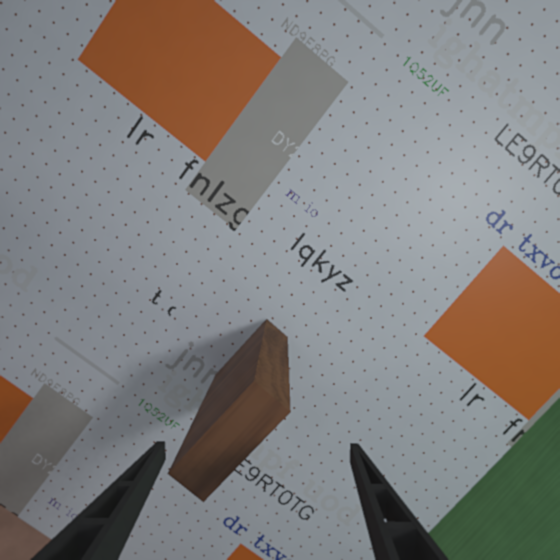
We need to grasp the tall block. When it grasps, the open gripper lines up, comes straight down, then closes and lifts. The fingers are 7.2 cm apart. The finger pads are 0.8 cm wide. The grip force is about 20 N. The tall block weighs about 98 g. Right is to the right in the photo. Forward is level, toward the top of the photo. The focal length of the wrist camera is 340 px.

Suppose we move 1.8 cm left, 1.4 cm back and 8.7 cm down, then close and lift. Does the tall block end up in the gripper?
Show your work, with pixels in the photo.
Open fingertips: (185, 385) and (295, 386)
Their height above the table: 5.2 cm
Way in: clear.
The fingers overlap it by 6.2 cm from their tips.
Width at the pads: 4.2 cm
Once gripped, the pads press on it head-on.
Weight: about 98 g
Center of mass: (242, 388), 0.1 cm horizontally from the middle of where it's gripped
The pads can hold that.
Answer: Yes

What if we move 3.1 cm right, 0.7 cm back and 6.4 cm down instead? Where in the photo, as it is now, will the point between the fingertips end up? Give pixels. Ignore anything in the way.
(319, 392)

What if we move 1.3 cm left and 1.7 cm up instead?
(216, 481)

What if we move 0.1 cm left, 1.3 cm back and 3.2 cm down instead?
(261, 434)

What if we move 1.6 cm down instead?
(259, 428)
